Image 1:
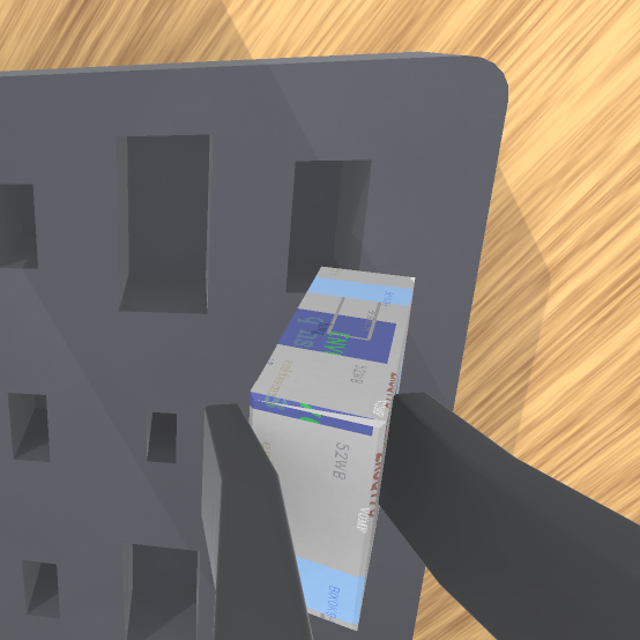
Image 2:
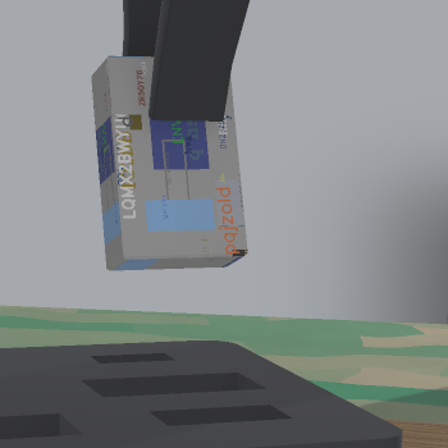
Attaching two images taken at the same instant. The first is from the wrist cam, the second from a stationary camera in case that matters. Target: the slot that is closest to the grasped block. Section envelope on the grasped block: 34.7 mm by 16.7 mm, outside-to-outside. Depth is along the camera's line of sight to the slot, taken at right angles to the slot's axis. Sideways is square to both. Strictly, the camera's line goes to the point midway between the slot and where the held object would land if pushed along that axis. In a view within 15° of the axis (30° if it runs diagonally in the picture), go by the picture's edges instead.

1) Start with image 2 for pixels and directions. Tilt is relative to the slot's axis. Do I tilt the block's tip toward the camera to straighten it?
No.

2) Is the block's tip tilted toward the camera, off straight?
Yes.

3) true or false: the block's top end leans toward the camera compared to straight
false

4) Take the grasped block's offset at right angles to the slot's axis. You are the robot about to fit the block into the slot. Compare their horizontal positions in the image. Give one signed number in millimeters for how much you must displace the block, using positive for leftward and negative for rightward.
-12.8 mm

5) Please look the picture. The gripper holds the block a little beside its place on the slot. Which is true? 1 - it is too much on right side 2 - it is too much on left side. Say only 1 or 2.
2

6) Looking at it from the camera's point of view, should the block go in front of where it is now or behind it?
behind

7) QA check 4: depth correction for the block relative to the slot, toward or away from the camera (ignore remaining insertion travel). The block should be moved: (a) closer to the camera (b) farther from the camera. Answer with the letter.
b

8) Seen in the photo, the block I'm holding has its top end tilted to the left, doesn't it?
Yes
